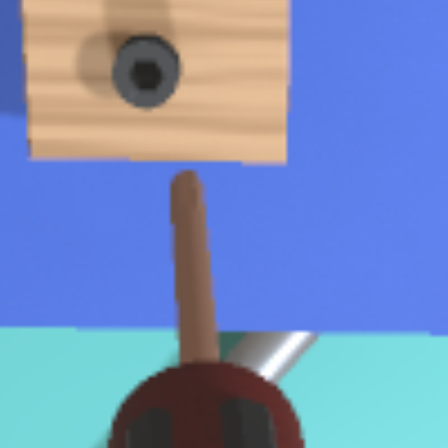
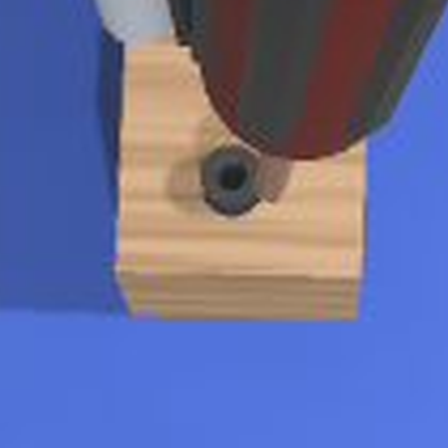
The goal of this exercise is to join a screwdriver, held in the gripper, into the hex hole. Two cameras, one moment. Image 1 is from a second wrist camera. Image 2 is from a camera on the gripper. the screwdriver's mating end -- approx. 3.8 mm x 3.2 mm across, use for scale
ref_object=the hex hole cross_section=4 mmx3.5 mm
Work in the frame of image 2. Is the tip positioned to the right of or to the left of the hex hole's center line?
right
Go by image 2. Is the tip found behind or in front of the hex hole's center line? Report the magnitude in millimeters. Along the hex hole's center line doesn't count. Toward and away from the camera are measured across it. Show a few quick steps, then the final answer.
Image 2: tip at (269, 187), hex hole at (230, 174)
Image 1: tip at (186, 184), hex hole at (145, 75)
Let g be the gap along the axis, d the offset away from image 2's camera, and s the offset to the right in image 2
s ≈ 4.4 mm
In image 2 it looks -2.1 mm out along the axis: 0.34 g + 0.94 d - 0.03 s = -2.1
In image 1 it looks 9.3 mm out along the axis: 0.22 g - 0.85 d - 0.48 s = 9.3
Solving: g = 18.3 mm, d = -8.7 mm
Final answer: 8.7 mm in front
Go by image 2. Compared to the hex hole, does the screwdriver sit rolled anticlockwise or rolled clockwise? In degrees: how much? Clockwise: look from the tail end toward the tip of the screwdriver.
Can't tell exactly from this view: probably between 6 degrees clockwise and 27 degrees anticlockwise. I'd look again from closer, or from another side.
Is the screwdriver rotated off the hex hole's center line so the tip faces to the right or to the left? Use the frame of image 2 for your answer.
left
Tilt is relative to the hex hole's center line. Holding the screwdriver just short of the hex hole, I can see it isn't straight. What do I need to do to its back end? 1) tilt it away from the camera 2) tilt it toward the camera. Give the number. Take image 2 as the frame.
1
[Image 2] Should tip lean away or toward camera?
toward
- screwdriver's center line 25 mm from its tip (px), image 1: (193, 287)
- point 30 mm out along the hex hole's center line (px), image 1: (123, 139)
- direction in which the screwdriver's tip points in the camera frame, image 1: [-0.08, -0.61, 0.79]
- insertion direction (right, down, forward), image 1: [0.00, -0.49, 0.87]
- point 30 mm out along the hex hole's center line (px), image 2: (216, 78)
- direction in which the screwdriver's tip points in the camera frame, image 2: [-0.03, -0.08, 1.00]
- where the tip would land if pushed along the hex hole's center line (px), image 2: (274, 236)
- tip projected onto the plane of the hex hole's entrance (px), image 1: (194, 143)
